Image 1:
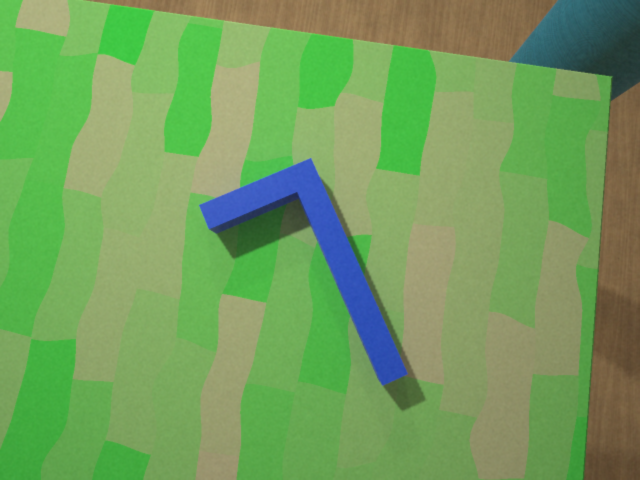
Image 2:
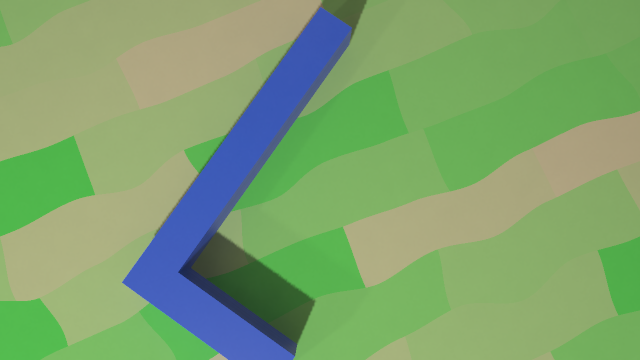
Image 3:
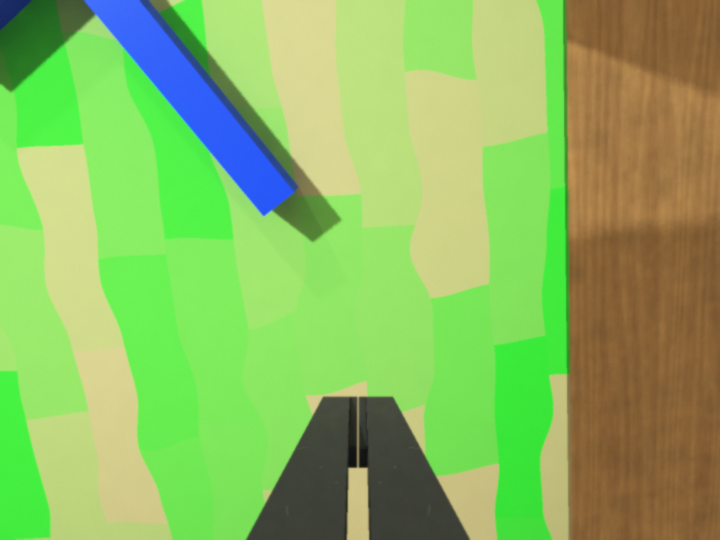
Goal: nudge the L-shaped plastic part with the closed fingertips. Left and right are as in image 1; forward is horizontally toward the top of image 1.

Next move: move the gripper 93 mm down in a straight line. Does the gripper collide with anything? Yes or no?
No
